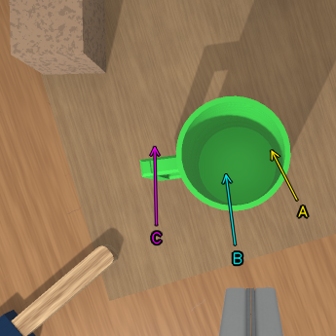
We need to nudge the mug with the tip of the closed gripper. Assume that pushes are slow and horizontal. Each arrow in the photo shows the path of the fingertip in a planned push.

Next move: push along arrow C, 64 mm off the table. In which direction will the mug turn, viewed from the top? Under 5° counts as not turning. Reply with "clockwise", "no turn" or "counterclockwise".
clockwise
